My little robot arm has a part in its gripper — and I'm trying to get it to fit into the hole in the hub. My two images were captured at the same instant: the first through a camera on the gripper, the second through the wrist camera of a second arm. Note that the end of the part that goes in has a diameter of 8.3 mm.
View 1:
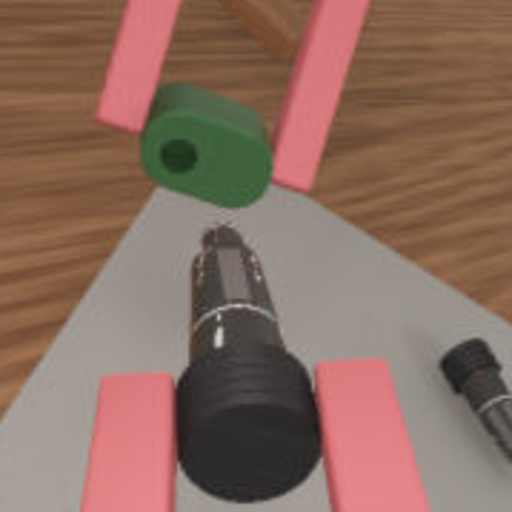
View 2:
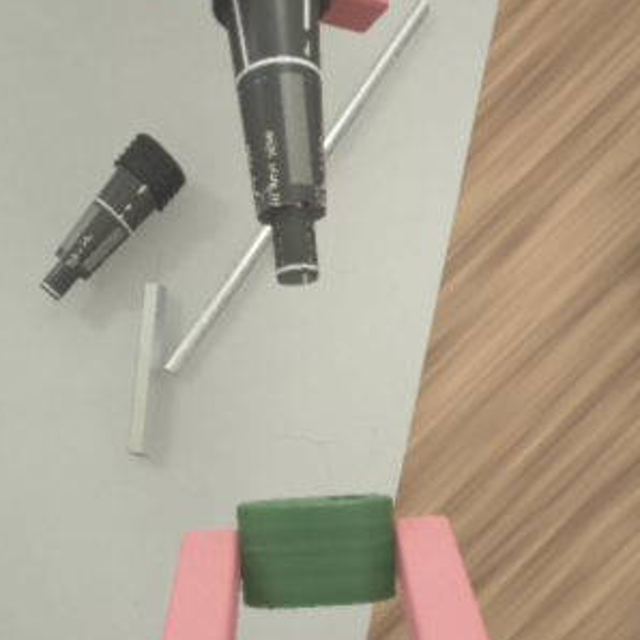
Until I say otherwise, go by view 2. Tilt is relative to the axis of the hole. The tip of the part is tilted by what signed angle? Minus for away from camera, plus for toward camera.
+2°
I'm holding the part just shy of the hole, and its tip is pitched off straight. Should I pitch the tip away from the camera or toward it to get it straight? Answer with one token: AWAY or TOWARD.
AWAY
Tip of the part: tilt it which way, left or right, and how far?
2° to the left
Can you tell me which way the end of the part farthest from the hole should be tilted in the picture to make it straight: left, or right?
Right
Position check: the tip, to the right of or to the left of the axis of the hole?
left
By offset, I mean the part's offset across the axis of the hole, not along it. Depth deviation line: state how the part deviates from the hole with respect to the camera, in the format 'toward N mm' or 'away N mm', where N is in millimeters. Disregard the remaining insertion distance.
toward 3.2 mm
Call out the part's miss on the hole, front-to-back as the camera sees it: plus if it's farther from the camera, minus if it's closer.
-3.2 mm
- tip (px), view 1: [221, 239]
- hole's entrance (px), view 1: [178, 156]
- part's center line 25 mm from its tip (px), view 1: [231, 310]
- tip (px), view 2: [298, 280]
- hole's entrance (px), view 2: [347, 497]
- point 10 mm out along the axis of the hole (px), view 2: [344, 448]
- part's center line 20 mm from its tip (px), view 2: [287, 171]
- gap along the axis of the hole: 0.0423 m
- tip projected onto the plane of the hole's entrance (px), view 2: [311, 500]
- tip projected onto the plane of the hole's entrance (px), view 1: [213, 155]
